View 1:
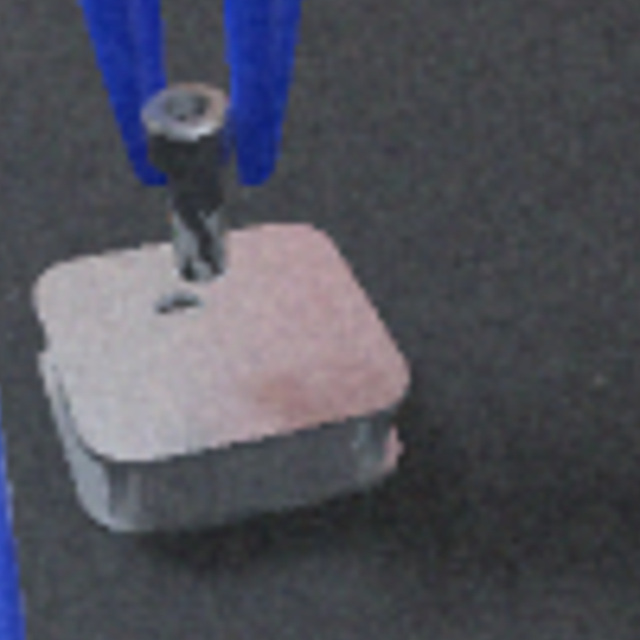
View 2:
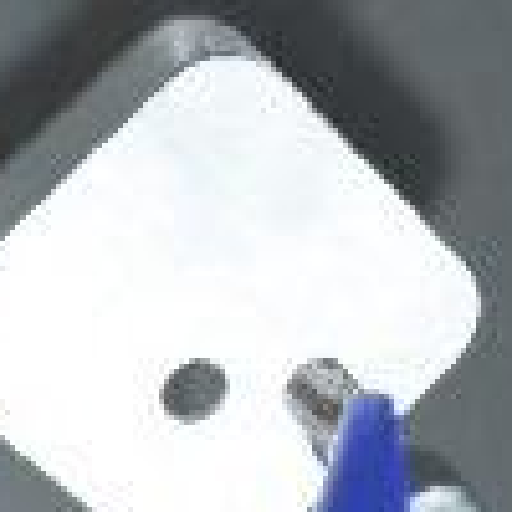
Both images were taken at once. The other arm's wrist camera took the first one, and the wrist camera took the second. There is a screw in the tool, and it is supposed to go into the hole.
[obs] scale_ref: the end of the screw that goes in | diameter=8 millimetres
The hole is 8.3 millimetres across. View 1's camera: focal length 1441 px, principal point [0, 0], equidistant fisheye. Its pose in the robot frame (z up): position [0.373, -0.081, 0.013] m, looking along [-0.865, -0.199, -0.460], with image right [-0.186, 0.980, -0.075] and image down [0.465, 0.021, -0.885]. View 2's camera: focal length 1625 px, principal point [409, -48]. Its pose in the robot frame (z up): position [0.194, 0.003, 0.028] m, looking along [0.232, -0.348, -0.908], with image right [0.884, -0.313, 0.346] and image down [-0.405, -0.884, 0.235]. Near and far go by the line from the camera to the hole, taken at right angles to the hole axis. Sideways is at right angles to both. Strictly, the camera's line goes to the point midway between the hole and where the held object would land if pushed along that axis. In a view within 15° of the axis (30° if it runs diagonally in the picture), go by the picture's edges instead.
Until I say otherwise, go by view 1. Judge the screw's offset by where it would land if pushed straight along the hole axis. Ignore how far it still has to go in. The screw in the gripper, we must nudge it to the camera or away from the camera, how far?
Away from the camera, 11 mm.

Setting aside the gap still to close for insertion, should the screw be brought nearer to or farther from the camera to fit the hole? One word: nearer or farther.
farther

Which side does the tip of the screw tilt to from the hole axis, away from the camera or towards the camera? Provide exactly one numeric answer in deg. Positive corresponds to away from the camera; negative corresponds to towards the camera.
2

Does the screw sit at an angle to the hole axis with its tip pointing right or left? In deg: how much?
right, 4°

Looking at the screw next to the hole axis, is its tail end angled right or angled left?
left
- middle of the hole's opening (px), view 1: [180, 307]
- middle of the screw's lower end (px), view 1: [202, 268]
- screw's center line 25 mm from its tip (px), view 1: [189, 130]
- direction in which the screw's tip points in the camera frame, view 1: [0.15, 0.86, 0.49]
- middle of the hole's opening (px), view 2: [195, 391]
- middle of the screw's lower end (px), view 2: [314, 387]
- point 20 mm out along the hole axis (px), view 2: [239, 485]
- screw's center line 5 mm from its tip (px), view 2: [332, 412]
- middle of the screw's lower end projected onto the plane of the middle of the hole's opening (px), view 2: [270, 316]
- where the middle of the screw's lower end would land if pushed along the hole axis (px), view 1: [202, 355]
